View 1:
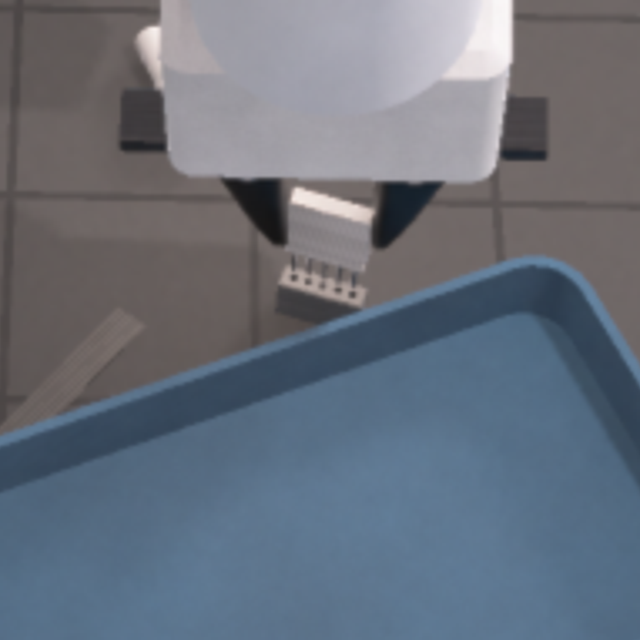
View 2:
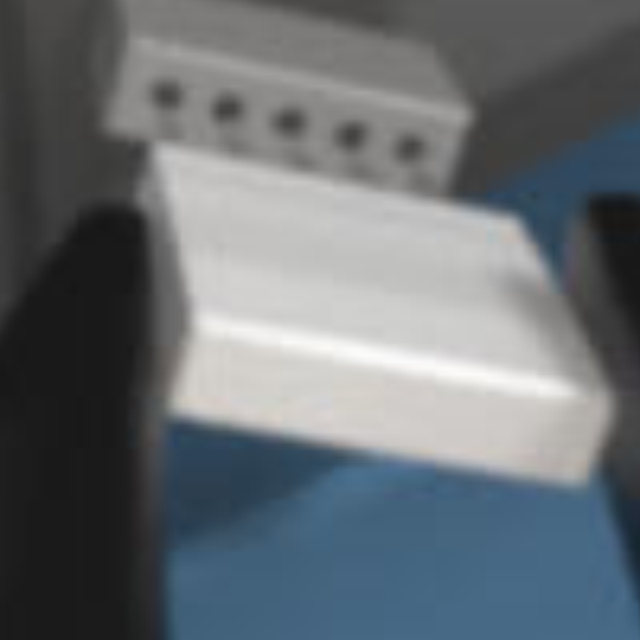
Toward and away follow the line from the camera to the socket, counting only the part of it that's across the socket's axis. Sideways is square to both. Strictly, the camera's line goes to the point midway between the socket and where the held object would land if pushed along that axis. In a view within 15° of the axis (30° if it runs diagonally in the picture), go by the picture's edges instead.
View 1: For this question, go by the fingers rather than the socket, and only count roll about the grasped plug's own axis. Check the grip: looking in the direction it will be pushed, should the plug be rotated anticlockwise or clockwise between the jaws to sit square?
It should be rotated anticlockwise between the jaws.
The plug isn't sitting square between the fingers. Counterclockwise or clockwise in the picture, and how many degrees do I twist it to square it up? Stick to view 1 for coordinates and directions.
Counterclockwise, 16°
